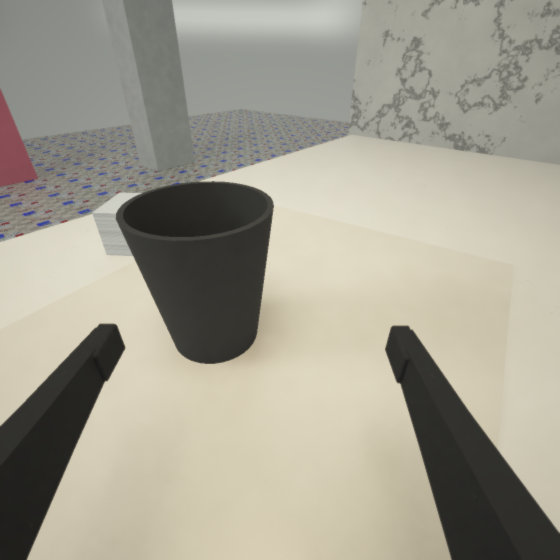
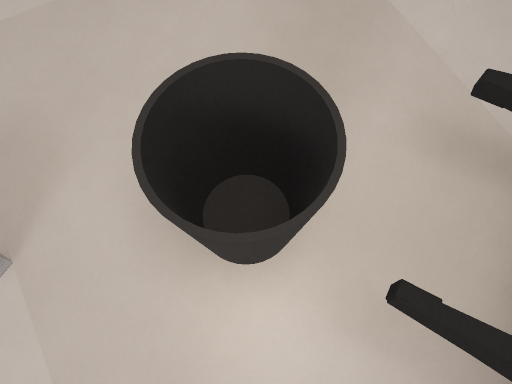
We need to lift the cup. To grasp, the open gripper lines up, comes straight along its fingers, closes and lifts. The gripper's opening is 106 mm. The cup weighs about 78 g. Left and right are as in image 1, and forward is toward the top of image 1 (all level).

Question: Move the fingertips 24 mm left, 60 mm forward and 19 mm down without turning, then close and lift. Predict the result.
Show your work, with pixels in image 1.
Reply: Open fingertips: [131, 286] and [312, 287]
Their height above the table: 56 mm
Way in: clear.
The fingers overlap it by 18 mm from their tips.
They meet a corner or a slope.
That's too steep for friction to hold.
Answer: It slips out as the fingers close.

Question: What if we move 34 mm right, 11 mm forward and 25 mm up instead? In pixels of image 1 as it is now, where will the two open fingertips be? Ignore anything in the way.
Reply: [205, 268] and [480, 270]

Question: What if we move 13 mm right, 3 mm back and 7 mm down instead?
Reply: [156, 355] and [419, 356]

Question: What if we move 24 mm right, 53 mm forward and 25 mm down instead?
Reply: [212, 302] and [395, 304]

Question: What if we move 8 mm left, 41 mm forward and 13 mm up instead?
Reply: [133, 255] and [353, 257]

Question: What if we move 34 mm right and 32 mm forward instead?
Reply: [219, 288] and [439, 290]

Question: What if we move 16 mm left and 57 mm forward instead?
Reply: [134, 261] and [328, 262]

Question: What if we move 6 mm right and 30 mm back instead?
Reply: [103, 402] and [432, 404]
